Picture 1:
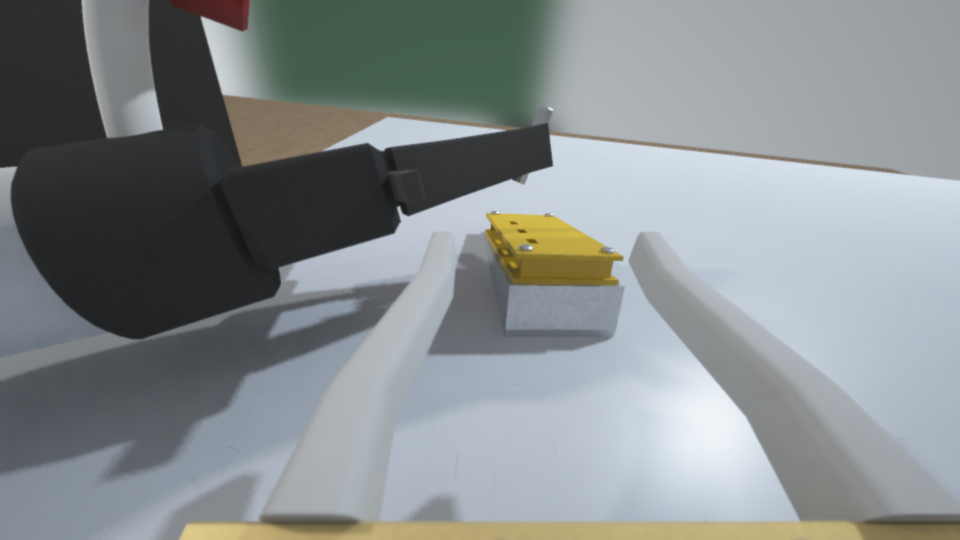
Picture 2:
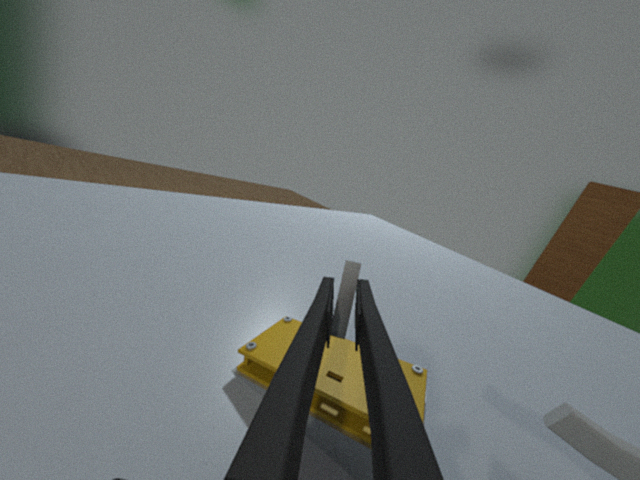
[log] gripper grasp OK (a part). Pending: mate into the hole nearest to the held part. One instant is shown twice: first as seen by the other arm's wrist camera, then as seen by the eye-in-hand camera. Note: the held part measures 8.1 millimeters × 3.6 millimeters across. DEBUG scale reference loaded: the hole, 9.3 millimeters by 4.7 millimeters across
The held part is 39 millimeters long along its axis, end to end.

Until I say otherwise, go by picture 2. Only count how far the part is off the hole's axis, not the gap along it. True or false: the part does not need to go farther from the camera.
False
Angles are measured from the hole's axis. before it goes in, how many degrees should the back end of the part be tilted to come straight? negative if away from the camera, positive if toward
+16°
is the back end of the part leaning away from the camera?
yes
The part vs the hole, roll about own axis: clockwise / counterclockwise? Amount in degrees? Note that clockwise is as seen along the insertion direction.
counterclockwise, 20 degrees
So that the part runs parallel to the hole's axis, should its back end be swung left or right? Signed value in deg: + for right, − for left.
-5
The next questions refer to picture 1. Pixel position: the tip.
(518, 182)
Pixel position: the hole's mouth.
(521, 231)
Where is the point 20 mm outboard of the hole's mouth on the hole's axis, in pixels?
(525, 195)
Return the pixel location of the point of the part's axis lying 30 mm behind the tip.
(539, 126)
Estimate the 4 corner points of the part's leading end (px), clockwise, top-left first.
(511, 180), (516, 182), (524, 185), (519, 183)
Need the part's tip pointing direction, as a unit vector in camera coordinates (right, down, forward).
[-0.34, 0.90, 0.27]
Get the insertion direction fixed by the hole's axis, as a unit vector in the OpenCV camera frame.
[-0.06, 0.95, 0.32]
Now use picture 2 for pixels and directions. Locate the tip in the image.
(336, 336)
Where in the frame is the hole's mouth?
(334, 376)
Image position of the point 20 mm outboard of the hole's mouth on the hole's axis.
(339, 343)
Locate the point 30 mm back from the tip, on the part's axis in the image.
(349, 278)
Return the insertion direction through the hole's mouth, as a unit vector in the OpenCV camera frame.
[-0.11, 0.98, 0.19]
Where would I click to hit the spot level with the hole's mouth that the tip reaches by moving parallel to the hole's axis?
(330, 381)
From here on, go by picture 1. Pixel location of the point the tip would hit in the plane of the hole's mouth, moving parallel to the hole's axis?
(513, 230)
